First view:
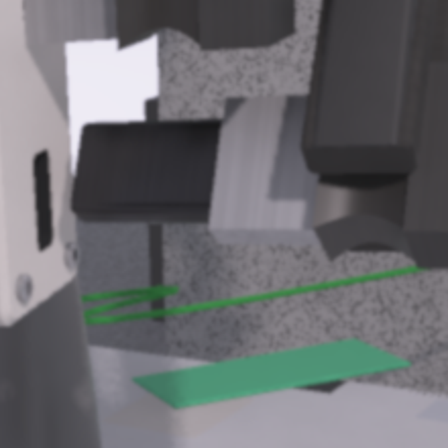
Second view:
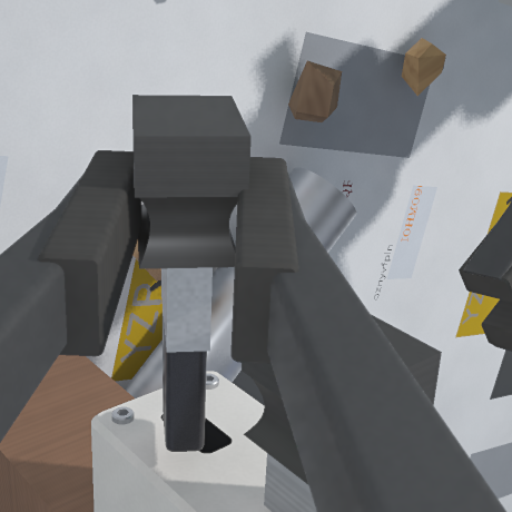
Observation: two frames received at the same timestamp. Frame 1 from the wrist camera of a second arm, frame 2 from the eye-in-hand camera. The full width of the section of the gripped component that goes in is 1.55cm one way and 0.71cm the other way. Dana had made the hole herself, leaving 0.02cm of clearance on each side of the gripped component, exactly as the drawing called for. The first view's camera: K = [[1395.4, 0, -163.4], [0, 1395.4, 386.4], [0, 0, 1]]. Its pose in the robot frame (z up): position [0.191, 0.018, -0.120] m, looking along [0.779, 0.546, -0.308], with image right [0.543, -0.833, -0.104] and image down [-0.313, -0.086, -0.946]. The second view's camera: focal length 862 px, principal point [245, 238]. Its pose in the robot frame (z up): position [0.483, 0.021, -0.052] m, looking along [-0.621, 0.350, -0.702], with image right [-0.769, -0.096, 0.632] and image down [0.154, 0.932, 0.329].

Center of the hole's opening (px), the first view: [43, 200]
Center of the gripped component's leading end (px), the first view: [82, 172]
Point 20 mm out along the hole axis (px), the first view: [166, 200]
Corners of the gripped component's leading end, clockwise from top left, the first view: [81, 121], [94, 137], [82, 223], [69, 209]
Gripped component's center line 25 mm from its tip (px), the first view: [239, 170]
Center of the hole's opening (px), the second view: [195, 428]
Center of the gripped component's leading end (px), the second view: [182, 427]
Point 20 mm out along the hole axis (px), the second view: [197, 339]
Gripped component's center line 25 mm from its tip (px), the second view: [184, 308]
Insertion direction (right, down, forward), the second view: [-0.04, 0.92, 0.39]
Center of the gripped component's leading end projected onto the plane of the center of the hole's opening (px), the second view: [182, 447]
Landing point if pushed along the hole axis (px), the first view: [54, 172]
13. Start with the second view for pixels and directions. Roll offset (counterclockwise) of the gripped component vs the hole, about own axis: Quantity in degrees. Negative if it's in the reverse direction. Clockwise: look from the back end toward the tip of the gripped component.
-32
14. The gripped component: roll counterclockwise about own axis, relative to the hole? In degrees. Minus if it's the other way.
-32
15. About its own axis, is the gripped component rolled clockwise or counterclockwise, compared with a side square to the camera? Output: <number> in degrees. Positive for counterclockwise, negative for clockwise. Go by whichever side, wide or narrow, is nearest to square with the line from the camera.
4
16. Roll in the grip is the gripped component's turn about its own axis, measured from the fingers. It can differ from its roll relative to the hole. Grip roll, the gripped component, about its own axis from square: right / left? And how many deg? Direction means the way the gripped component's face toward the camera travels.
Right, 8°
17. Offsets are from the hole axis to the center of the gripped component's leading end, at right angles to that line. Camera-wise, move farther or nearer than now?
Farther
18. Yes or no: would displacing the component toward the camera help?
No
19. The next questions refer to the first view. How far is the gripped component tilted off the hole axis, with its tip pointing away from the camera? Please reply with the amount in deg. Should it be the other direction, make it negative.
0
